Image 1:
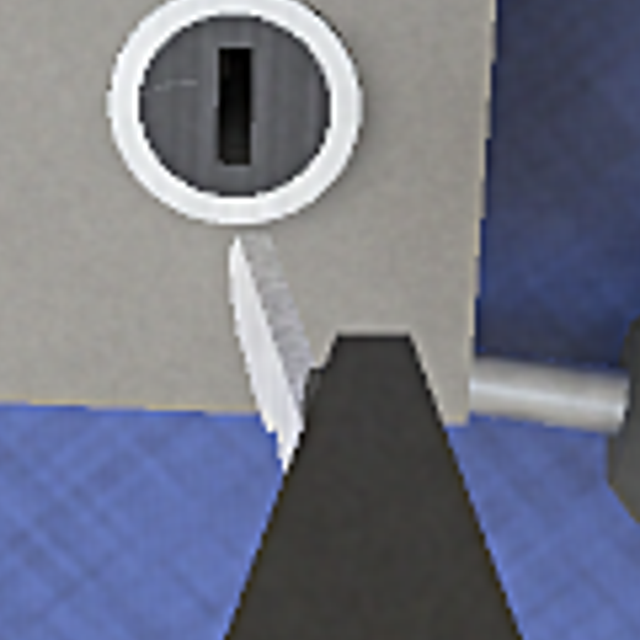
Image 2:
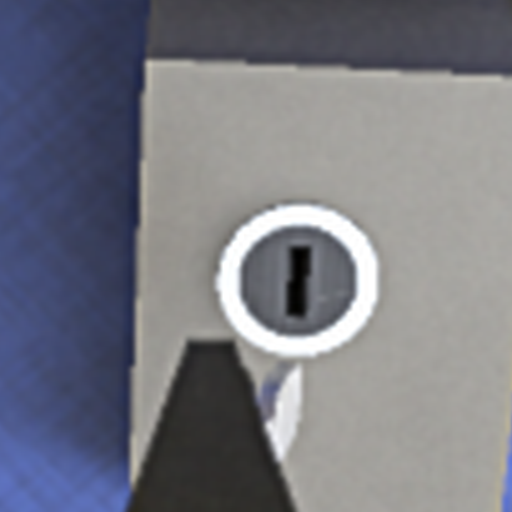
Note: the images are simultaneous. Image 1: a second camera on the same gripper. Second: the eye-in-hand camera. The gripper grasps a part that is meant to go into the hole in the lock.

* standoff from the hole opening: 31 mm
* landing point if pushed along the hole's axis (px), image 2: (283, 277)
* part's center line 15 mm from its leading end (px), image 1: (283, 378)
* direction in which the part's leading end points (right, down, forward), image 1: [-0.19, -0.55, 0.81]

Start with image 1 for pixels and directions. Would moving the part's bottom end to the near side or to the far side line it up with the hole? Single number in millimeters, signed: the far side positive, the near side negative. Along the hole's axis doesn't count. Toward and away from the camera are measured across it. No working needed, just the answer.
0
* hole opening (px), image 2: (298, 281)
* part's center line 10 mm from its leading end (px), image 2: (276, 412)

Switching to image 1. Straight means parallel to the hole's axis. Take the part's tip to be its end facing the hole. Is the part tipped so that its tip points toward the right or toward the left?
Its tip points toward the left.

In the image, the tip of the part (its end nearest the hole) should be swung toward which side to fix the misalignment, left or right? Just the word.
right
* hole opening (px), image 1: (234, 106)

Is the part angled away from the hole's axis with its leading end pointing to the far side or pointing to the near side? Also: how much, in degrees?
near side, 5°

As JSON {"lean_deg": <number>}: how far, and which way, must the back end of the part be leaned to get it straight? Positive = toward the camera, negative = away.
{"lean_deg": 5}

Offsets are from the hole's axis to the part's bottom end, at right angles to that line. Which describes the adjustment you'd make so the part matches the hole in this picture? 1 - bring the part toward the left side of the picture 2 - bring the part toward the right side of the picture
1

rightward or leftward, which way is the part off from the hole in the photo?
rightward
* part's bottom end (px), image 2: (291, 384)
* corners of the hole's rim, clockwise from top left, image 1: (219, 47), (254, 49), (250, 164), (215, 163)
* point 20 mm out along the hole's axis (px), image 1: (225, 201)
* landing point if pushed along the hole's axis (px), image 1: (259, 114)
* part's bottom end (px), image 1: (246, 269)

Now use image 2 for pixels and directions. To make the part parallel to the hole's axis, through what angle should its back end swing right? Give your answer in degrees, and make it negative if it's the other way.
+10
